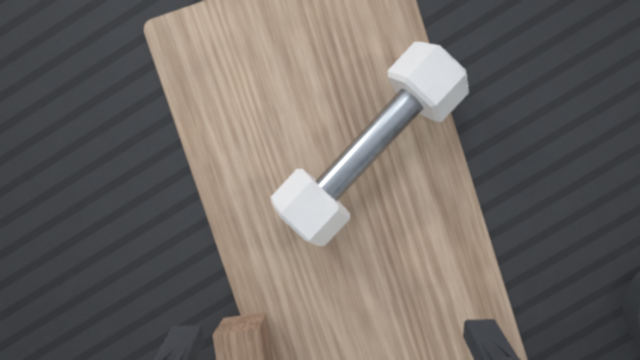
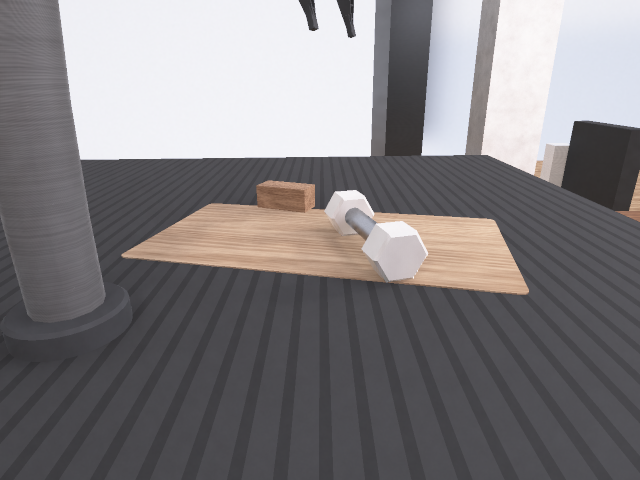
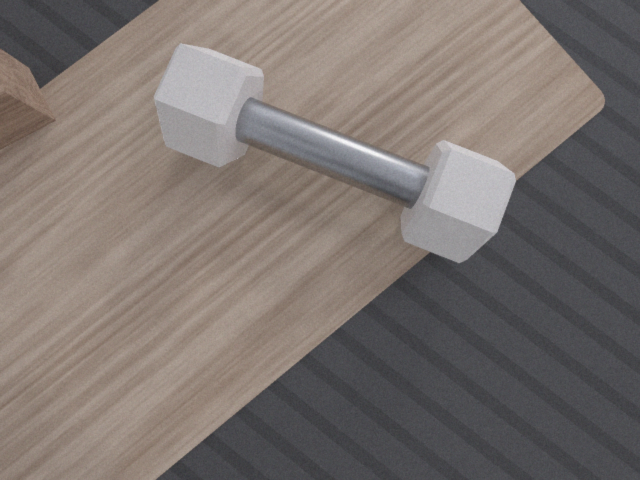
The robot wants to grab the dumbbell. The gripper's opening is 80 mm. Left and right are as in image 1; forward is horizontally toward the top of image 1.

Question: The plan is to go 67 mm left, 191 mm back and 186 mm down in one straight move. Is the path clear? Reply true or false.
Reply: true
